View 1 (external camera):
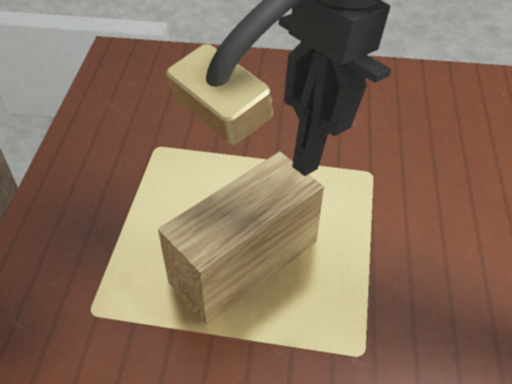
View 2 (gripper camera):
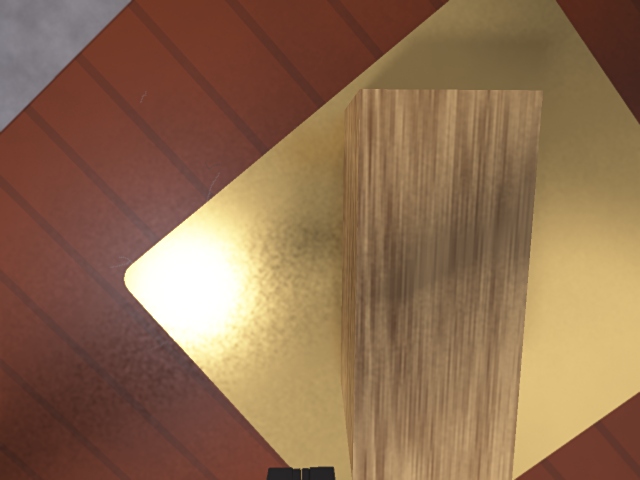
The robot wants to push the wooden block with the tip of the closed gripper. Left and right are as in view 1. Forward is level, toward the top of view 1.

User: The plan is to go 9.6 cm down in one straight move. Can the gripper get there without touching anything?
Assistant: Yes
